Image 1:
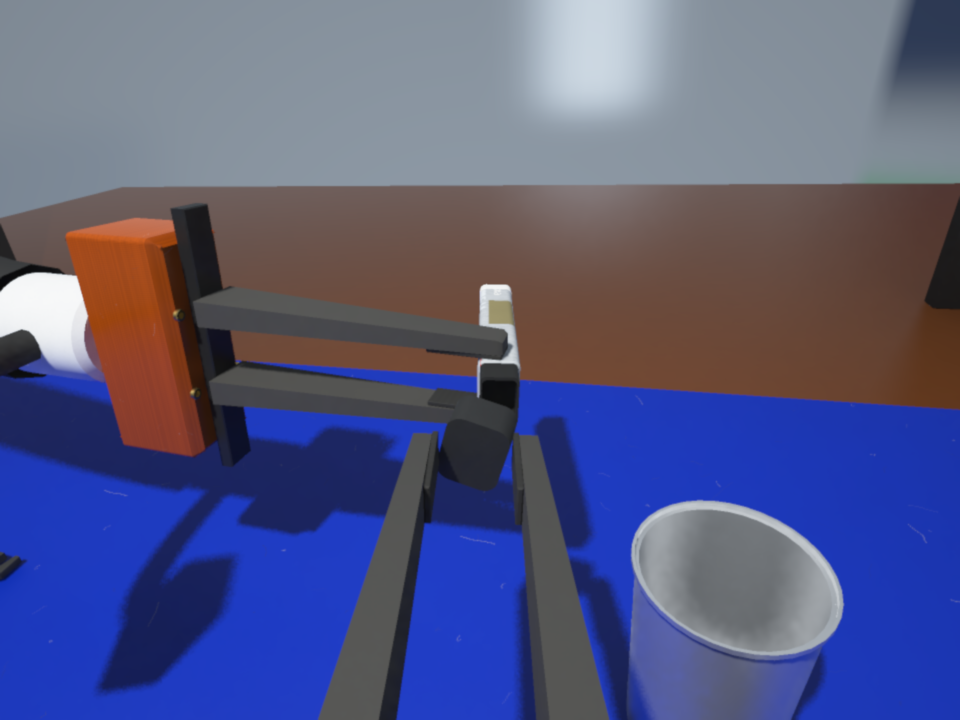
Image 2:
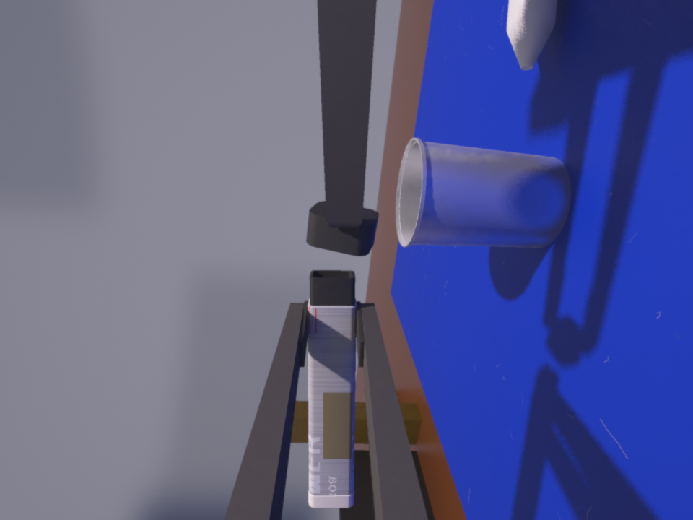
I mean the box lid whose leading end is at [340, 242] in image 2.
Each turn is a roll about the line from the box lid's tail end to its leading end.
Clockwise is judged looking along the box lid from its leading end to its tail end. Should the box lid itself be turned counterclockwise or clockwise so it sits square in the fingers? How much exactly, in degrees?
13° clockwise

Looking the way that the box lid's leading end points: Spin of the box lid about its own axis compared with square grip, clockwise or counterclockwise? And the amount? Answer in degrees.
13° clockwise

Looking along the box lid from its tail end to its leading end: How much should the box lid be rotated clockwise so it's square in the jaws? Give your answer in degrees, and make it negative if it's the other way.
-13
